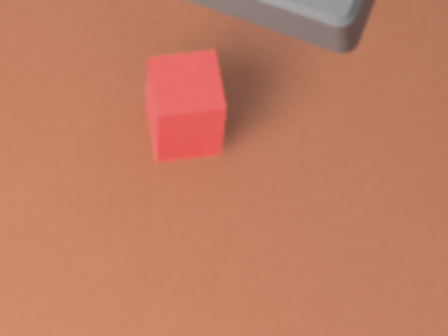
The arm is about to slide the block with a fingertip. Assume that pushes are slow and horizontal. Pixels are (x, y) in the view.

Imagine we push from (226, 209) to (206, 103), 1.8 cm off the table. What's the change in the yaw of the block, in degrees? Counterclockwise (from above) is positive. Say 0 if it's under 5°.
23
